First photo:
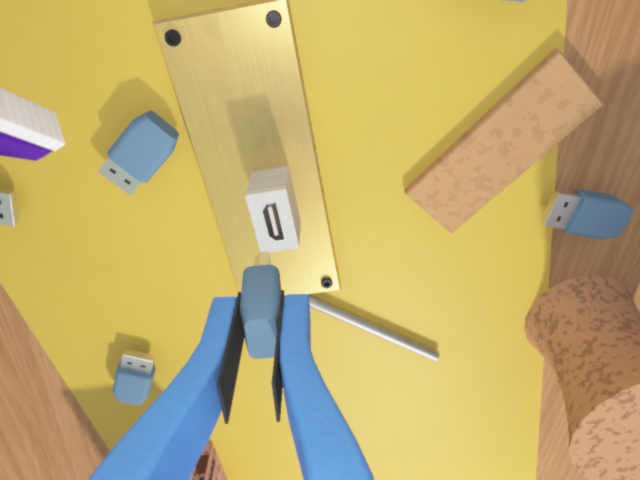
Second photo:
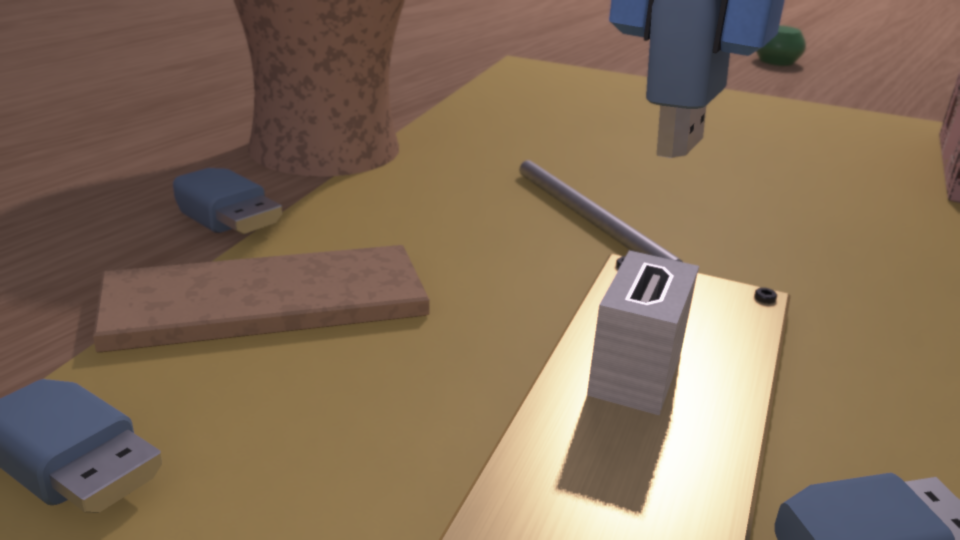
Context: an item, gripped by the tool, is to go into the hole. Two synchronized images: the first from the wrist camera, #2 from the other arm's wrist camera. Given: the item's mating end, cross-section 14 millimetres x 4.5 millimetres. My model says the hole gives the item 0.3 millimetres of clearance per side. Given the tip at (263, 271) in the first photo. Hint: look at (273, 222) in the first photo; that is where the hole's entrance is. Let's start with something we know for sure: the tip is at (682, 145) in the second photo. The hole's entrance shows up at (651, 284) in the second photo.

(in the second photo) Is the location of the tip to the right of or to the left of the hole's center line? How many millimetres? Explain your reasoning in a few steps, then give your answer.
Tip at (682, 145), hole at (651, 284)
Gap along the axis ≈ 27.2 mm
Pushed straight in, it lands at (657, 282)
Its miss has a component of 6.1 px right
Scale that way ≈ 5.45 px/mm
Offset = 6.1 / 5.45 = 1.1 mm
Answer: right, 1.1 mm
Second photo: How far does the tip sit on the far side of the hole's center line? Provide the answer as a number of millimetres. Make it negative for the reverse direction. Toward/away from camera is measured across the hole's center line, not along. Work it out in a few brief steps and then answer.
The second photo: tip at (682, 145), hole at (651, 284)
The first photo: tip at (263, 271), hole at (273, 222)
Let g be the gap along the axis, d the offset away from the second photo's camera, and s the offset to the right in the second photo
s ≈ 1.1 mm
In the second photo it looks 24.5 mm out along the axis: 0.88 g + 0.48 d = 24.5
In the first photo it looks 14.8 mm out along the axis: 0.49 g + 0.77 d + 0.4 s = 14.8
Solving: g = 27.1 mm, d = 1.4 mm
Answer: 1.4
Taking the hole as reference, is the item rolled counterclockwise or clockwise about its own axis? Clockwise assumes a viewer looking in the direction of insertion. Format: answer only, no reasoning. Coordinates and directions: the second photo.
clockwise
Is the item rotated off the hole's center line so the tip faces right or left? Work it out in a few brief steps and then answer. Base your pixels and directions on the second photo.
Tip at (682, 145)
20 mm back along its center line: (692, 28)
If it were straight, that would be at (702, 28)
The difference has a component of 9.9 px left
At about 6.31 px/mm, that's 9.9 / 6.31 = 1.6 mm
Its rear end leans asin(1.6 / 20) = 5° that way, so its tip points right
Answer: right
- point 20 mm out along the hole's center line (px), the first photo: (268, 254)
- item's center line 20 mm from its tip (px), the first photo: (262, 313)
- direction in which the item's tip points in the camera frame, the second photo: [0.02, 0.89, 0.46]
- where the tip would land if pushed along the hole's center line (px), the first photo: (271, 226)
